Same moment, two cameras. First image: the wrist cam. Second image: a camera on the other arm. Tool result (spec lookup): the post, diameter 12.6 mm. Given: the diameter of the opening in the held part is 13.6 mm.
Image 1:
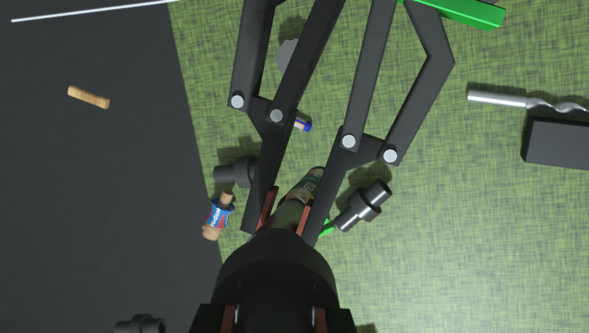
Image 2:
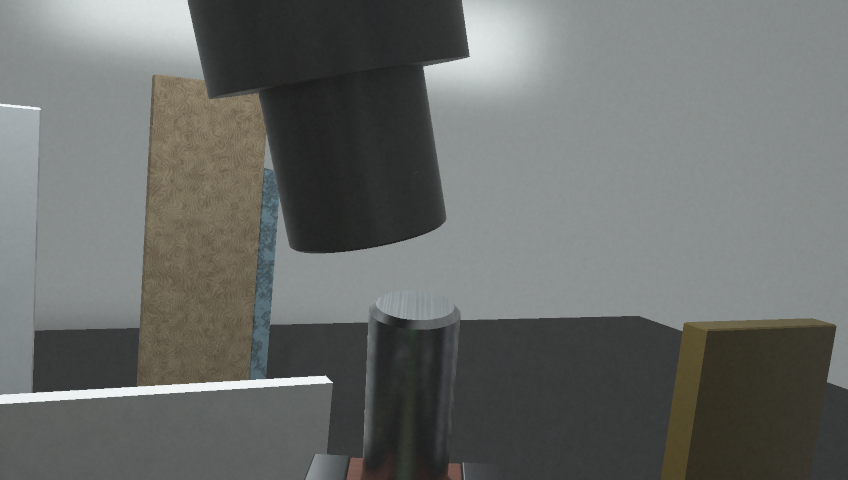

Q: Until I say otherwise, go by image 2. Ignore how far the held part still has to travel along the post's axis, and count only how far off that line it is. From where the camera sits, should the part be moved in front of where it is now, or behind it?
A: behind

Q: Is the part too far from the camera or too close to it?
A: Too close to the camera, by 4.3 mm.

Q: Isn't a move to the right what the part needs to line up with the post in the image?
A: Yes

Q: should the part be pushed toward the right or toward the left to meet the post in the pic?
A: toward the right

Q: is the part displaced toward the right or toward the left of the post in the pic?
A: toward the left

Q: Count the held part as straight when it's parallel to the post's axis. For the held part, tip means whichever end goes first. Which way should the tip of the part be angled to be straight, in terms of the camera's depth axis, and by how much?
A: Away from the camera, 5°

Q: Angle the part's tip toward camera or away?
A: away

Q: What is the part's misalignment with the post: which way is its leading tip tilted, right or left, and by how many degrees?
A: Right, 12 degrees

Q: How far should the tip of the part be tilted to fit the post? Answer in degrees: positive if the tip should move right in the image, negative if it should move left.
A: -12°
